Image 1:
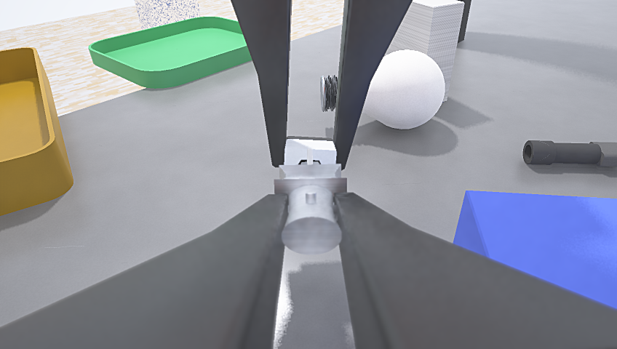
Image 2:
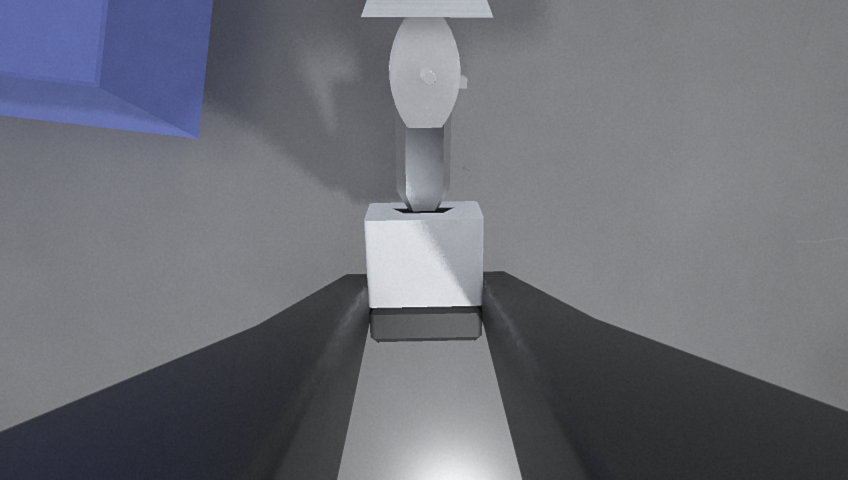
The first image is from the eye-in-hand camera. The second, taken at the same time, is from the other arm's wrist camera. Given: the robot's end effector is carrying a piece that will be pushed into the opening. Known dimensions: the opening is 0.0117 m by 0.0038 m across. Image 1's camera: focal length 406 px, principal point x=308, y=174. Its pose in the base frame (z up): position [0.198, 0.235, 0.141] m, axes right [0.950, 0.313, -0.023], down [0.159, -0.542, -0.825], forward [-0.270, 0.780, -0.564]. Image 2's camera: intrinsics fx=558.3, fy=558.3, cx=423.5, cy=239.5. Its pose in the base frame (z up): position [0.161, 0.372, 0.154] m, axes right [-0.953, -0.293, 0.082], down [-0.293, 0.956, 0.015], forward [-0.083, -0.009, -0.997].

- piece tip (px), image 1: x=310, y=163
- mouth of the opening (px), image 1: x=309, y=164
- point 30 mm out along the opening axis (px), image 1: x=311, y=189
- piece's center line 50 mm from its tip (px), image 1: x=310, y=196
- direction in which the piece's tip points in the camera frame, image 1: [0.00, -0.21, 0.98]
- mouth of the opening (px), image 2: x=423, y=210
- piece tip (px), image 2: x=423, y=209
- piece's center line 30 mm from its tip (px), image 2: x=424, y=34
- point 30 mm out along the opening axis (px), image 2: x=420, y=35
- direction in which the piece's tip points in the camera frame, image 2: [0.00, 0.92, 0.39]
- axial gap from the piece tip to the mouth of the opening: 0.3 mm
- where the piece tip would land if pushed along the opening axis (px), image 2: x=423, y=211
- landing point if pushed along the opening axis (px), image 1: x=310, y=163
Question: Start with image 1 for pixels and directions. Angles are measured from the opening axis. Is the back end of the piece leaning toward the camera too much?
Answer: Yes
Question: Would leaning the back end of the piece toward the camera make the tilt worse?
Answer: Yes
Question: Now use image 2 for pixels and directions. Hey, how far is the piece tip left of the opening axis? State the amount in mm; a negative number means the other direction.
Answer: 0.0
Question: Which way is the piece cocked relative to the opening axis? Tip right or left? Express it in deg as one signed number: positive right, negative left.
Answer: -1
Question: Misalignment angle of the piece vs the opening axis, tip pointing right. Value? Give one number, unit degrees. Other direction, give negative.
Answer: -1
